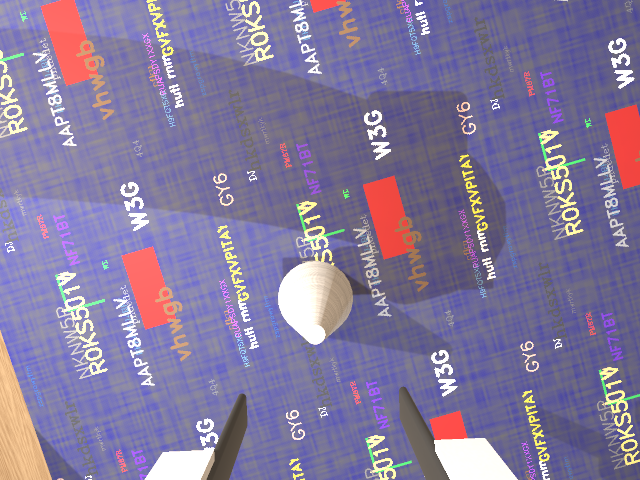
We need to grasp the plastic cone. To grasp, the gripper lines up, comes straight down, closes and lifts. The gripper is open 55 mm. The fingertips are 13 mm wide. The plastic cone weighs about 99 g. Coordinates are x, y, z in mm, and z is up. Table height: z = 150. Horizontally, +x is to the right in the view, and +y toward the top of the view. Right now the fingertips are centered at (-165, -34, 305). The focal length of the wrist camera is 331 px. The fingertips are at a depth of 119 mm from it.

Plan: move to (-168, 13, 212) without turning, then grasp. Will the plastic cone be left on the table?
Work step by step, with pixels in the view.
Open fingertips: (272, 257) and (359, 254)
Their height above the table: 62 mm
Way in: clear.
Between the pads: nothing. They close 21 mm to the side of it.
Answer: Yes.

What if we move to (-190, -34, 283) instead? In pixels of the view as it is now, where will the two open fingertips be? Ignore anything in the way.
(199, 382) and (328, 376)

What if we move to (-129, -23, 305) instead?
(348, 382) and (500, 376)
